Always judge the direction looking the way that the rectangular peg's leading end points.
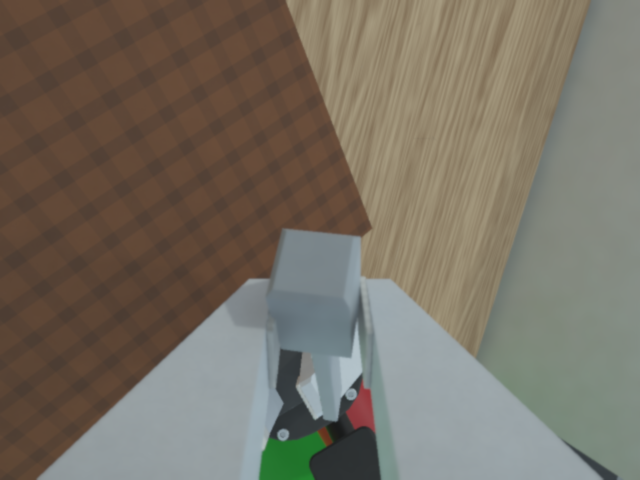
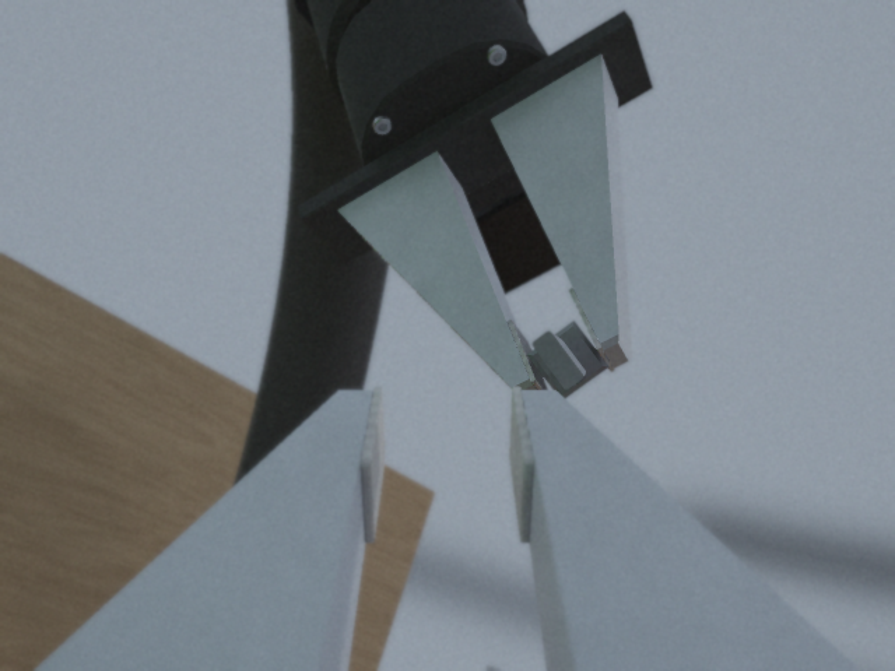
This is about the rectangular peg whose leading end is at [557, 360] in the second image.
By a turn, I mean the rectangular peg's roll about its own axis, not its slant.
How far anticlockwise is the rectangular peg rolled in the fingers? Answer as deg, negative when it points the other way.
-9.6
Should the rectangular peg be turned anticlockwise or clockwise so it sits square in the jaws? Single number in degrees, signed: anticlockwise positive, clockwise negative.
9.6
